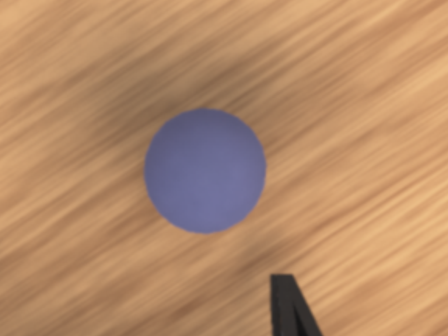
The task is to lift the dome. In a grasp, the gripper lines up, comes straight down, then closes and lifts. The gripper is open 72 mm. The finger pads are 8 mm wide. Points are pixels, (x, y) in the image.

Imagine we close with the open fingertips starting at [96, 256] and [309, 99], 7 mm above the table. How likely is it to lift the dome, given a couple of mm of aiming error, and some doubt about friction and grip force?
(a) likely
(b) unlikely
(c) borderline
c
